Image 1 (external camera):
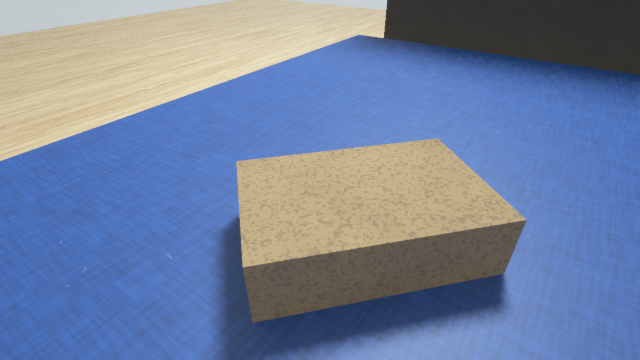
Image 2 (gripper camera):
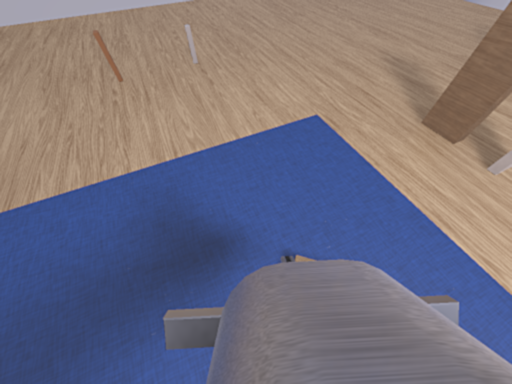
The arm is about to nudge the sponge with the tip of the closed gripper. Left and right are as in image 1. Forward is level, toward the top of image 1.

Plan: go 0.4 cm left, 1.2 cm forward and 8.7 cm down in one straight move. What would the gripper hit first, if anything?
Nothing
